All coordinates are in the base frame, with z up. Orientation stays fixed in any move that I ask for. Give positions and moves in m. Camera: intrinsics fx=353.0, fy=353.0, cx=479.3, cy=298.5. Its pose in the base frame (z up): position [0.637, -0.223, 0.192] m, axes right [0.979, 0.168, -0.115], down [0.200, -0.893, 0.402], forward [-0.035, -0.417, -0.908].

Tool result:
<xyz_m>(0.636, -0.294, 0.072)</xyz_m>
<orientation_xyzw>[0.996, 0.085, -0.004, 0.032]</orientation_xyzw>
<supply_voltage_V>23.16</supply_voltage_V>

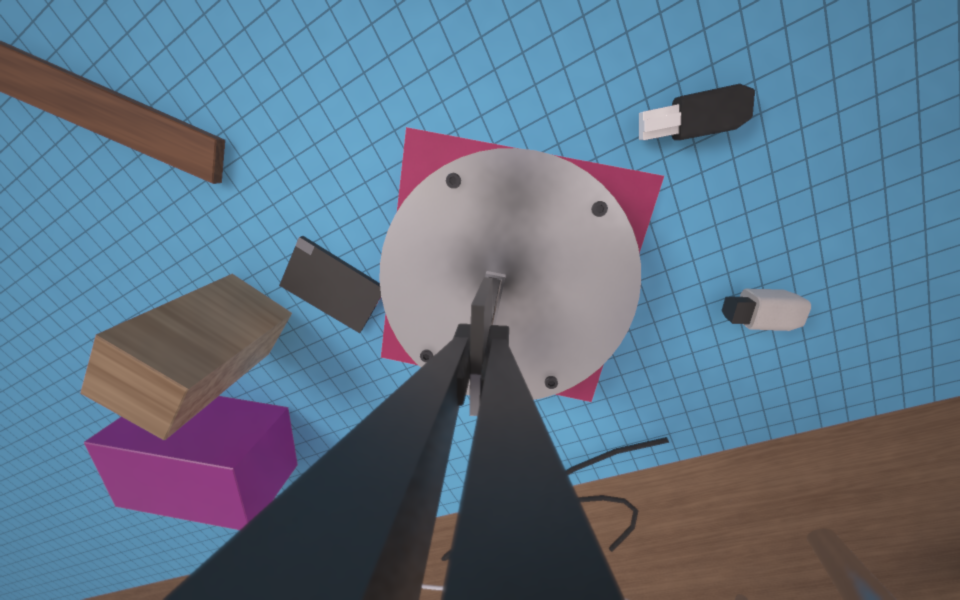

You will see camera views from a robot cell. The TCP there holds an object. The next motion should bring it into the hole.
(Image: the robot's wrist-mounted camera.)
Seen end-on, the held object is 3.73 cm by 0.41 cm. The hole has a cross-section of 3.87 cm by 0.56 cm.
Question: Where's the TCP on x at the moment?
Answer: 0.636 m
